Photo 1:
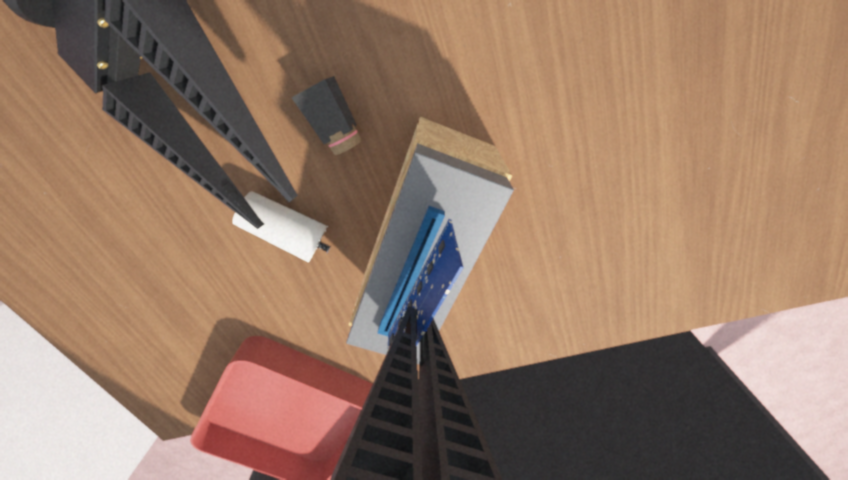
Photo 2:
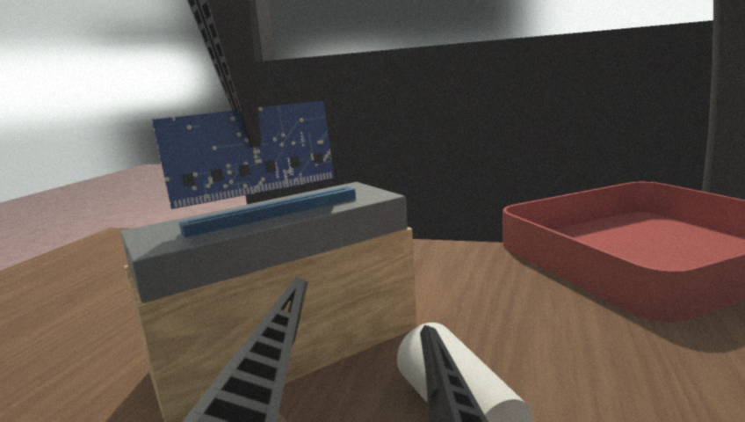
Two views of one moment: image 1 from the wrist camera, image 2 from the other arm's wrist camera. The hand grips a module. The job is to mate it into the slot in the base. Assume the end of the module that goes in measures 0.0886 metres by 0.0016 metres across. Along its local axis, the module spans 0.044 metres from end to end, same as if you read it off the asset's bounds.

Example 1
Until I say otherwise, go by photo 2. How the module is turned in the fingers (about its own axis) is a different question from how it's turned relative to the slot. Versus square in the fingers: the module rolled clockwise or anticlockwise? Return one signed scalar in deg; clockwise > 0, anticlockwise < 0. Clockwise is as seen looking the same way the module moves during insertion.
0

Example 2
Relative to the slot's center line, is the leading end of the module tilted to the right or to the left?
Right

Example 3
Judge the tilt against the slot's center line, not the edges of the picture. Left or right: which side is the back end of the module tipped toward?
Left

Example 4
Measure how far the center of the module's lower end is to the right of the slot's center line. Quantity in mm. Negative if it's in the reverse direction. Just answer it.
-7.1

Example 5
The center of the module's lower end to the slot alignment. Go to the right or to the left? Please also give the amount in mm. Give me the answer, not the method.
7.1 mm right

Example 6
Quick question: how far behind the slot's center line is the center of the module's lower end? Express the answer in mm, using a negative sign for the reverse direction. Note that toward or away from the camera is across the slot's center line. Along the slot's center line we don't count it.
+1.8

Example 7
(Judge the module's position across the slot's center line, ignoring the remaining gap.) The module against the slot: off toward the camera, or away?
away

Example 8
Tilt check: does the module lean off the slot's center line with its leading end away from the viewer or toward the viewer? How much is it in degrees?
5° toward

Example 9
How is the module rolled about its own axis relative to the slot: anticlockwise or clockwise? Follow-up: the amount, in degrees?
3° clockwise

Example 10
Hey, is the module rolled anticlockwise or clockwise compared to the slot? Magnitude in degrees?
3° clockwise
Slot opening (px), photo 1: [407, 280]
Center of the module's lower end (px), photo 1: [416, 281]
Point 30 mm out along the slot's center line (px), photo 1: [403, 313]
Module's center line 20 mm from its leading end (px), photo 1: [418, 304]
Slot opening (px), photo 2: [274, 204]
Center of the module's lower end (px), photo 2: [258, 192]
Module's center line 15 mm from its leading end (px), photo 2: [253, 164]
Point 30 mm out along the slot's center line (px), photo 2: [266, 148]
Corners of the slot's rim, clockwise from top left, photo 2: [191, 221], [342, 188], [344, 189], [192, 222]
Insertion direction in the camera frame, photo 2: [0.07, 0.96, 0.28]
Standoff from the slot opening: 6.9 mm
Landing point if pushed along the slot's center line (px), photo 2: [260, 204]
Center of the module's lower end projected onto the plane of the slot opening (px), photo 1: [417, 274]
